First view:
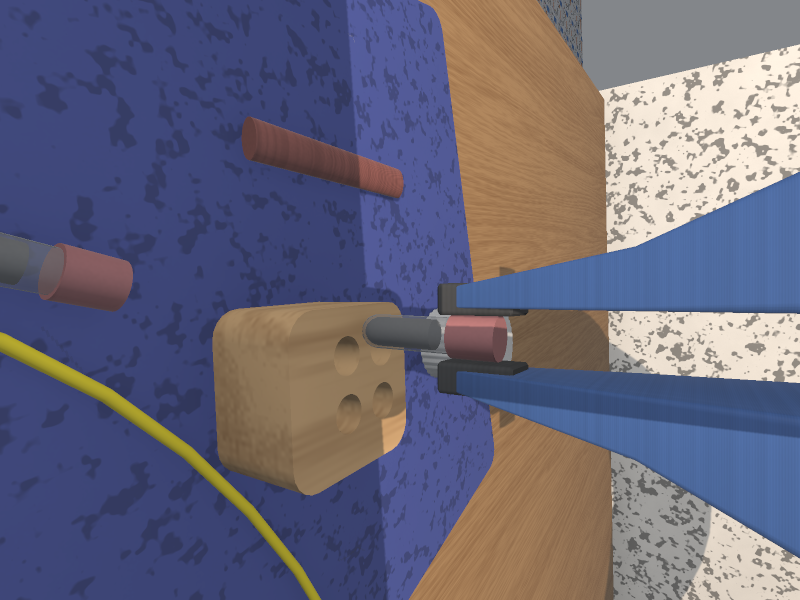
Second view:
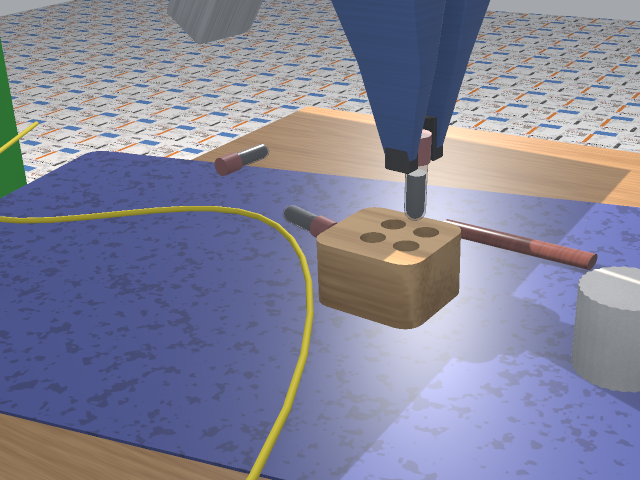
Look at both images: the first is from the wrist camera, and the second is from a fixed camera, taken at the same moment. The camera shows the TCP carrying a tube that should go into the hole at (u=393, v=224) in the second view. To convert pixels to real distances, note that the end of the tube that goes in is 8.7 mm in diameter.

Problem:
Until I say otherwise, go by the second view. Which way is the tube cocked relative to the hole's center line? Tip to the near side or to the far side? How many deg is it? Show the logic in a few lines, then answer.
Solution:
If it were straight, the tube would be seen about 67° from end-on
It's seen about 64° from end-on
Its back end leans 67 - 64 = 3° to the near side, so its tip points to the far side
Answer: 3 degrees to the far side
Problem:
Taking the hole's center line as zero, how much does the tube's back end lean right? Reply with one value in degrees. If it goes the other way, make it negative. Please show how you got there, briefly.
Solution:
Tip at [414, 219]
20 mm back along its center line: [416, 173]
If it were straight, that would be at [415, 172]
The difference has a component of 1.4 px right
At about 2.59 px/mm, that's 1.4 / 2.59 = 0.5 mm
Its back end leans asin(0.5 / 20) = 1° that way, so its tip points left
Answer: 1
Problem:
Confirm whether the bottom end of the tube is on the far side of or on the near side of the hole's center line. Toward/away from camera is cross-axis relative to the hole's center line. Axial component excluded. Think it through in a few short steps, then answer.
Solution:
The second view: tip at [414, 219], hole at [393, 224]
The first view: tip at [365, 330], hole at [347, 356]
Let g be the gap along the axis, d the offset away from the second view's camera, and s the offset to the right in the second view
s ≈ 8.4 mm
In the second view it looks 1.8 mm out along the axis: 0.92 g + 0.4 d - 0.01 s = 1.8
In the first view it looks 4.0 mm out along the axis: 0.77 g - 0.44 d + 0.46 s = 4.0
Solving: g = 1.2 mm, d = 1.9 mm
Answer: Far side
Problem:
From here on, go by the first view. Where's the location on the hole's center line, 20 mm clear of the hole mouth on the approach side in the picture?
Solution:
[415, 362]
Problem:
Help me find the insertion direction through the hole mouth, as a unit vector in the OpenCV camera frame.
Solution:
[-0.84, 0.00, 0.55]
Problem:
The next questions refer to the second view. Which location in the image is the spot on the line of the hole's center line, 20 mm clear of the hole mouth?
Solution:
[393, 177]
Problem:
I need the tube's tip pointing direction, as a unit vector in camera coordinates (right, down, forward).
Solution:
[0.02, 0.89, 0.45]
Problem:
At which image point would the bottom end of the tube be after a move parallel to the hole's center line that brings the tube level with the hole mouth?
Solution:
[414, 222]
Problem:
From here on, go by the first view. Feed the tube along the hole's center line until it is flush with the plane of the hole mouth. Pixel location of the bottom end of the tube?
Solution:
[361, 329]
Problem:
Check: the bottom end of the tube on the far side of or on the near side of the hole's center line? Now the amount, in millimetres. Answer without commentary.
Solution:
5.1 mm to the far side
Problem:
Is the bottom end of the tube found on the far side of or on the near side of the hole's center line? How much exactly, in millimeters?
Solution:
5.1 mm to the far side
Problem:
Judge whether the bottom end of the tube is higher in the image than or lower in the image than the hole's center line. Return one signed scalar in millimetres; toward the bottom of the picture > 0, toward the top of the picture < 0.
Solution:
-6.9
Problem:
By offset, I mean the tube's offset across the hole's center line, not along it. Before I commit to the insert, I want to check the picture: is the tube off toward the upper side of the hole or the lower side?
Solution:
It's off toward the upper side in the picture.
